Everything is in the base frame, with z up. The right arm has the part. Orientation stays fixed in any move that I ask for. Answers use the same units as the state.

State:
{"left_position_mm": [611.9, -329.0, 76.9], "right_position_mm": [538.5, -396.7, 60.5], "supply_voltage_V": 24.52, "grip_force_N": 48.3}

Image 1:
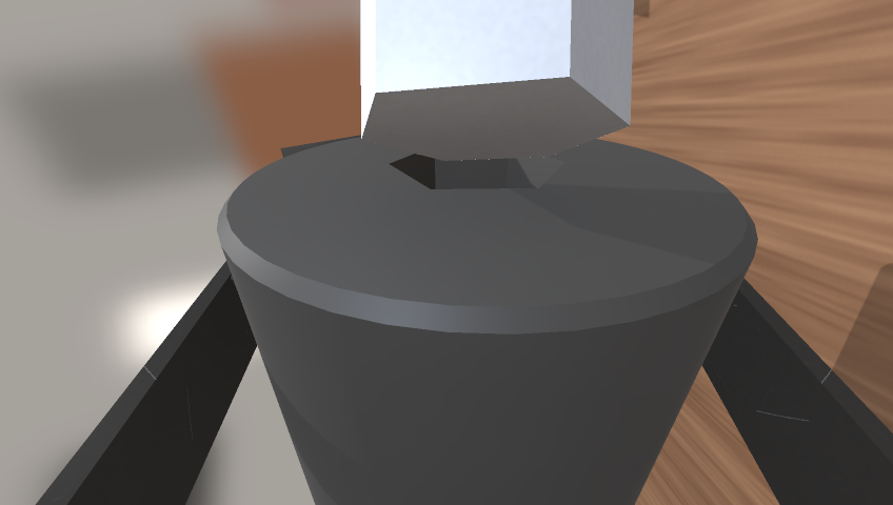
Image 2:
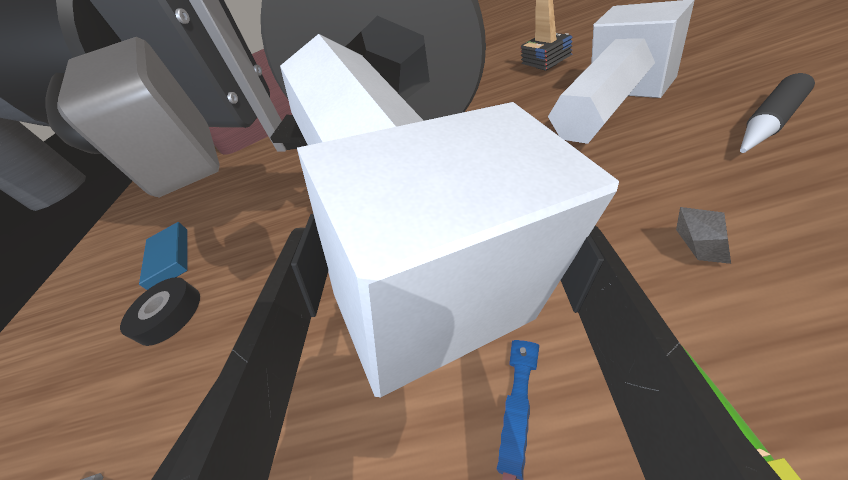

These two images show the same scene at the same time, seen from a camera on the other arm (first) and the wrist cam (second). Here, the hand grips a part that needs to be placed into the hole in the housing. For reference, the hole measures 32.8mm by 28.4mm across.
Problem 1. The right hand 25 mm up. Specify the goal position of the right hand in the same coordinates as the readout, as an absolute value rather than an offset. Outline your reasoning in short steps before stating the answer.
Now at [538.5, -396.7, 60.5]
Move by [0.0, 0.0, 25.0]
x: 538.5 + 0.0 = 538.5
y: -396.7 + 0.0 = -396.7
z: 60.5 + 25.0 = 85.5
Final answer: [538.5, -396.7, 85.5]
